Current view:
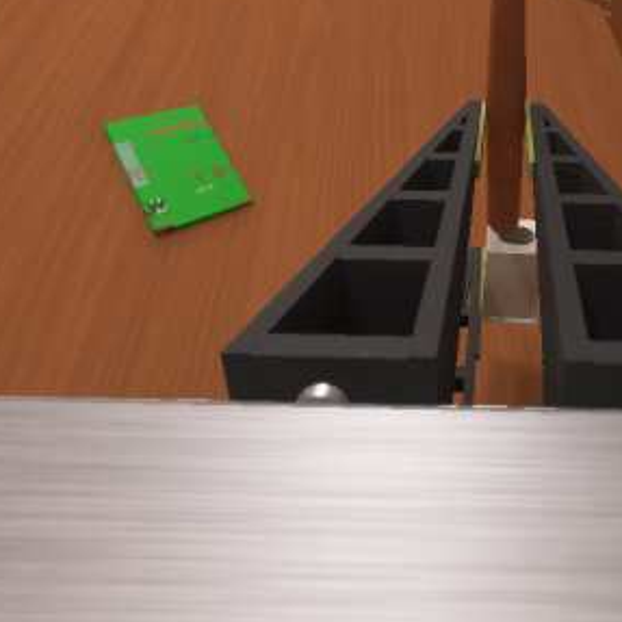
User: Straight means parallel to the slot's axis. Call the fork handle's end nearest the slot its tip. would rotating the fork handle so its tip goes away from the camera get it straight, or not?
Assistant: no
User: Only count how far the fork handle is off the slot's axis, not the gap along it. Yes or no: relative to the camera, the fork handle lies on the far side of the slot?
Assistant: Yes
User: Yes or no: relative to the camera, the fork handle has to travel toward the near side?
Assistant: Yes
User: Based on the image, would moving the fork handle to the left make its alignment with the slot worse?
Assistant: Yes
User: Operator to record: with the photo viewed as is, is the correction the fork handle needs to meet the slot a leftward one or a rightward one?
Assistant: Rightward
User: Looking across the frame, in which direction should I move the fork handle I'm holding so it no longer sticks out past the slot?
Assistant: To the right.
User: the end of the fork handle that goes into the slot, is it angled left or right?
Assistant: right
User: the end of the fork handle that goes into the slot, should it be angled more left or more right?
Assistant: left
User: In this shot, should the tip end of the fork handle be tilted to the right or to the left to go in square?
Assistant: It should be tilted to the left.
